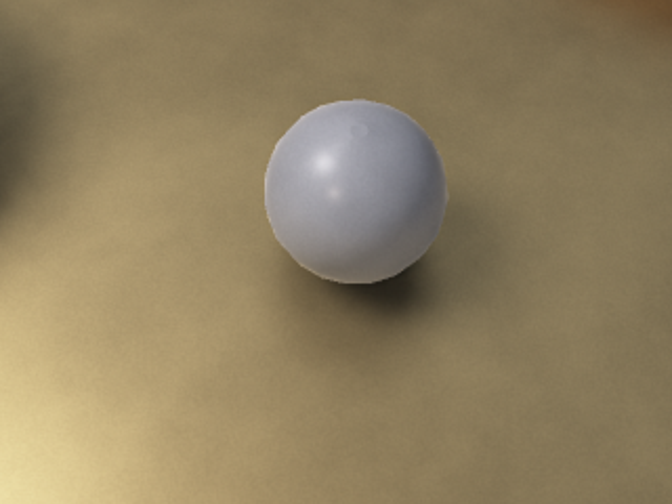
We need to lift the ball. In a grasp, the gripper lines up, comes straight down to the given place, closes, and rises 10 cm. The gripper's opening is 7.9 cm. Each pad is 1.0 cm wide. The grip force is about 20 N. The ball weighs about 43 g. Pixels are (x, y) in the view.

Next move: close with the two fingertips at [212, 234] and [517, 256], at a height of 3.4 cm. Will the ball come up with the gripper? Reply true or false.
false
